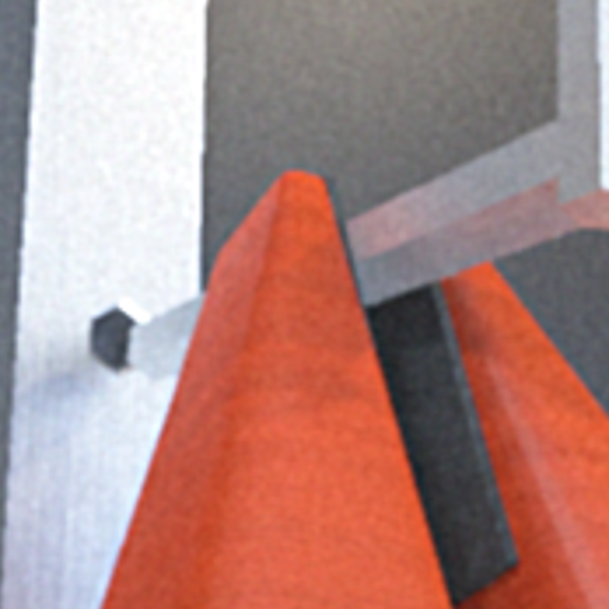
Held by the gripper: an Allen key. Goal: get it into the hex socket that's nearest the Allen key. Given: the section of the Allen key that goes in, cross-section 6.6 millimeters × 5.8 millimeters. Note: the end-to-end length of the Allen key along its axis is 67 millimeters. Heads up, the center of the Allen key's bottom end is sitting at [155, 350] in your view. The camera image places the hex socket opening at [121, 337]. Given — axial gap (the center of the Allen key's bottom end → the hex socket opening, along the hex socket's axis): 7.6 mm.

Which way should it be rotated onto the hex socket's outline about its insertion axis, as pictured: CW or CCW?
CCW

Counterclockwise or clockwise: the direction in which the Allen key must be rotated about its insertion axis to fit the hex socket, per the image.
counterclockwise

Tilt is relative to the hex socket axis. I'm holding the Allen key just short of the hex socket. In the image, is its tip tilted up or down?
Down

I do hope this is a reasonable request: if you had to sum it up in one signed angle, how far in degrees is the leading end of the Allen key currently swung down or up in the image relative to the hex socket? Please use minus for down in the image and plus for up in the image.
-5°

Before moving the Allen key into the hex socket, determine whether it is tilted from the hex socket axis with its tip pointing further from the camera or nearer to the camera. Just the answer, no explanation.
further

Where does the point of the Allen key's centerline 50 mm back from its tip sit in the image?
[468, 218]

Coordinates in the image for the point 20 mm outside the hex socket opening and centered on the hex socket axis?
[215, 316]

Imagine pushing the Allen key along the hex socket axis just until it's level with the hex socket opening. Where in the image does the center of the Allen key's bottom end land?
[123, 356]

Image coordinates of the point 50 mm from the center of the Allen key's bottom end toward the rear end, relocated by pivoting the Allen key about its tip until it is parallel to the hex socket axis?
[516, 281]
